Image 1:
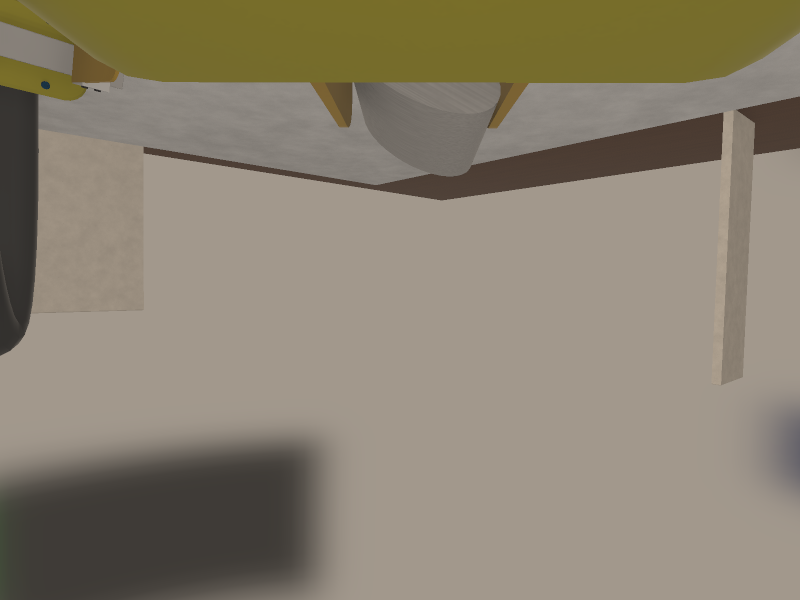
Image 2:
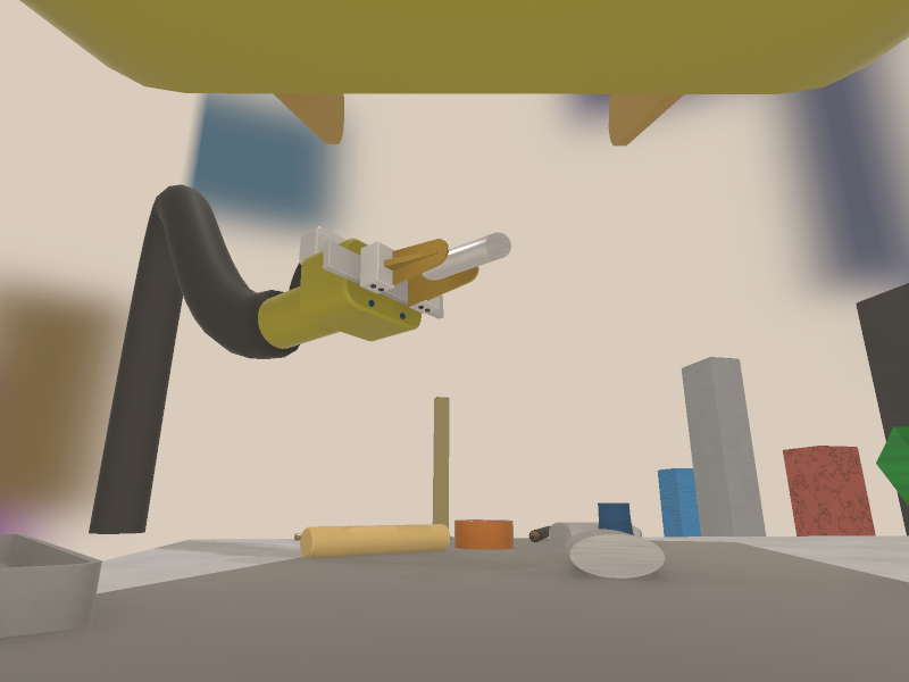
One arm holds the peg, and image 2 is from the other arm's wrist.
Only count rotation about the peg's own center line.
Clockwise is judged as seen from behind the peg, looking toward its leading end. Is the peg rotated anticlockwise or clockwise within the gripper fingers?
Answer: clockwise
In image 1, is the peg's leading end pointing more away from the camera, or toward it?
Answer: away
